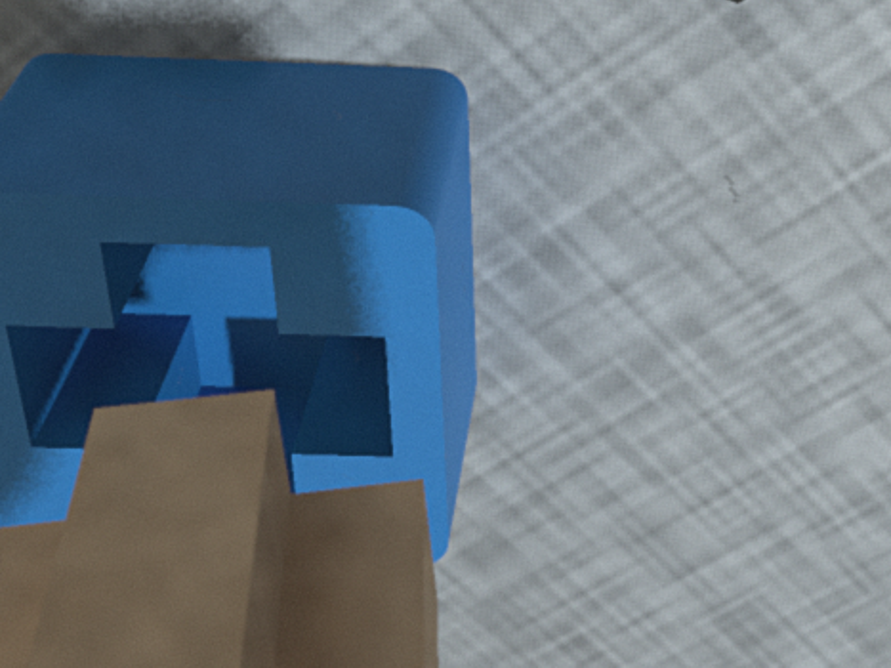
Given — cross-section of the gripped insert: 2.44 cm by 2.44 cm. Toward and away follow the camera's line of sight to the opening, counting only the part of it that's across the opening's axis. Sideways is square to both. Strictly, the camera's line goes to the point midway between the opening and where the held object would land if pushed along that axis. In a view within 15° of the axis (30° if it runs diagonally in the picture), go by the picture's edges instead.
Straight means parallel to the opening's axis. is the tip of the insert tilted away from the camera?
yes
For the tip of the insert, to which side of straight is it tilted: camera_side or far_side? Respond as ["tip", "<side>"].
["tip", "far_side"]
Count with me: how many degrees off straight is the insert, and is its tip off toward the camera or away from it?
6 degrees, away from the camera.
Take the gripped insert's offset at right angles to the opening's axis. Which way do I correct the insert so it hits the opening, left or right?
left
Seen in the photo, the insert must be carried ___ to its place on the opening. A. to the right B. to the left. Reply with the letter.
B
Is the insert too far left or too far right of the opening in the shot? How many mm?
Right, 4.3 mm
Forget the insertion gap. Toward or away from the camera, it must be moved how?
Away from the camera
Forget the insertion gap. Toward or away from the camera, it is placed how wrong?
Too much toward the camera
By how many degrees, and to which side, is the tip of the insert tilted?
7° to the left
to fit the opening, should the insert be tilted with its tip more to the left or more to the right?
right
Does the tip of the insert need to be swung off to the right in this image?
Yes.
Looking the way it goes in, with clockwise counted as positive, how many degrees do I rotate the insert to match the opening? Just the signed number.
+3
